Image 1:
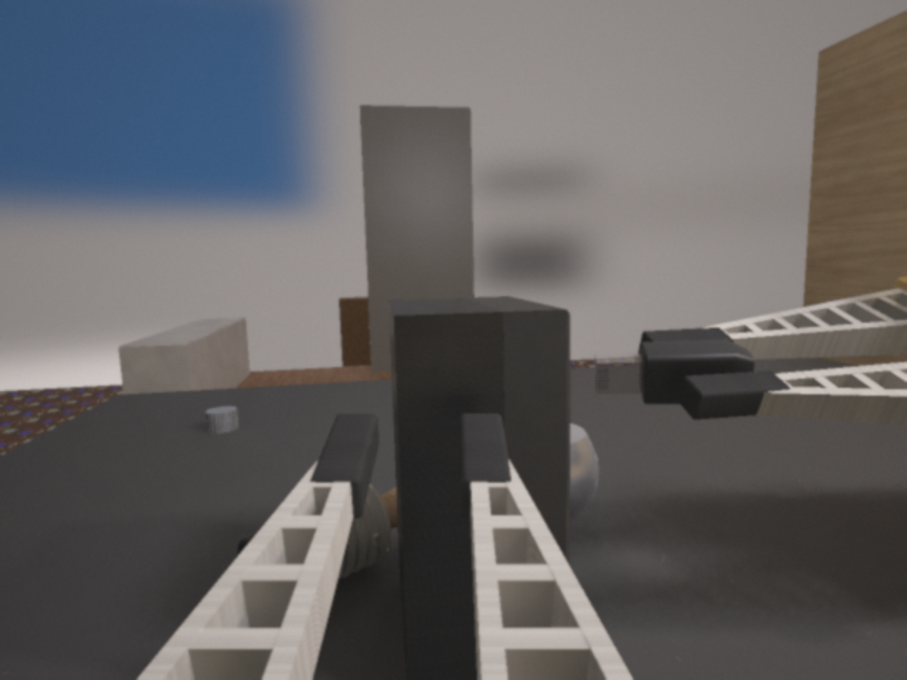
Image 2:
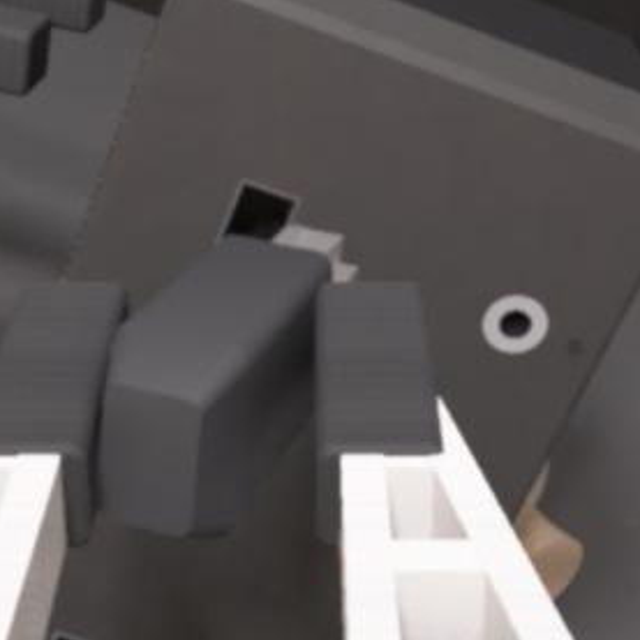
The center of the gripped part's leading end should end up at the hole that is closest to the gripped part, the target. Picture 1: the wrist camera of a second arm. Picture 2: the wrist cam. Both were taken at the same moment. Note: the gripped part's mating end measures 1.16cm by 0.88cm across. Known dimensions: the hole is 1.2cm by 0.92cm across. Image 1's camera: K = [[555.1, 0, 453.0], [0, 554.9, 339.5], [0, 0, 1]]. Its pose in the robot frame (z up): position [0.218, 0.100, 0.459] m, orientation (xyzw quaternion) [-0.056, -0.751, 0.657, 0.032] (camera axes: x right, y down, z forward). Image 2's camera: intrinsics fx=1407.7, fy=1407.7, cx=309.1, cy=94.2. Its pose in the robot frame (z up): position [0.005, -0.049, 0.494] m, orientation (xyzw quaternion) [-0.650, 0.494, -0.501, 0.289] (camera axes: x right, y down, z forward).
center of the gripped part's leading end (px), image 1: (595, 374)
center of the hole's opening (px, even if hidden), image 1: (550, 396)
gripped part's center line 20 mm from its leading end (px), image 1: (658, 372)
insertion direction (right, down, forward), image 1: [-0.99, 0.04, -0.13]
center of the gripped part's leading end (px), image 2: (310, 277)
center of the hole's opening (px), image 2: (253, 232)
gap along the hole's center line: 17.3 mm
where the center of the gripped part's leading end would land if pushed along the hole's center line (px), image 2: (311, 212)
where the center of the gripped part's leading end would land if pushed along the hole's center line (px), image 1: (545, 376)

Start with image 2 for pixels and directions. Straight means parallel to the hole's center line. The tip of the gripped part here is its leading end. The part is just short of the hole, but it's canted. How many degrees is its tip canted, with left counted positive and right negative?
-17°

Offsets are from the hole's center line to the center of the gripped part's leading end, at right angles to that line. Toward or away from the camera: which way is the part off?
Toward the camera

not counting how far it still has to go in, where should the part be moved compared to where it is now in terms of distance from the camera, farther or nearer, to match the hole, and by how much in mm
farther, 3.2 mm

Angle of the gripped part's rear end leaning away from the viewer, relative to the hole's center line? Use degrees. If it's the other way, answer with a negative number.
-8

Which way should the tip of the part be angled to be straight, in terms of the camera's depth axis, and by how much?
Toward the camera, 8°

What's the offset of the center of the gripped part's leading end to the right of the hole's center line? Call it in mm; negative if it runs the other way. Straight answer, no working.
7.2

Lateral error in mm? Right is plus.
7.2 mm

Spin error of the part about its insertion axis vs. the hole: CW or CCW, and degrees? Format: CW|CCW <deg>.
CCW 17

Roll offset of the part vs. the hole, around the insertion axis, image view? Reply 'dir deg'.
ccw 17
